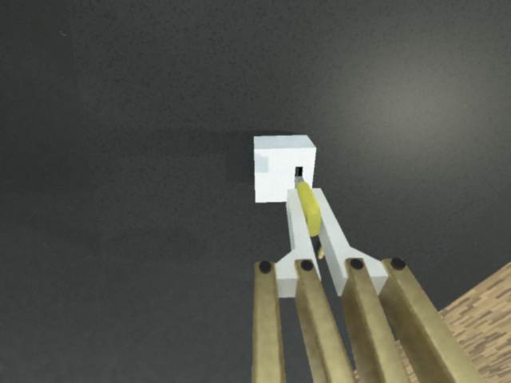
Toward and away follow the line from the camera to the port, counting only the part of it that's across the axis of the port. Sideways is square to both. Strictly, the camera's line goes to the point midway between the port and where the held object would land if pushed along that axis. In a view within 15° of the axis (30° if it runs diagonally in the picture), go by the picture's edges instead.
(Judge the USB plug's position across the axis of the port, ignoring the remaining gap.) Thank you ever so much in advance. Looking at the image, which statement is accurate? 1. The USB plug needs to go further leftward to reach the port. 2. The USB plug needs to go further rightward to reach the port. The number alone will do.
2
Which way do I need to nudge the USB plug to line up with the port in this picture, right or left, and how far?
Right, 2.8 mm
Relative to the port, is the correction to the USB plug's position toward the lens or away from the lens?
Away from the lens
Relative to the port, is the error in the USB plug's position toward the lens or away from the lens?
Toward the lens
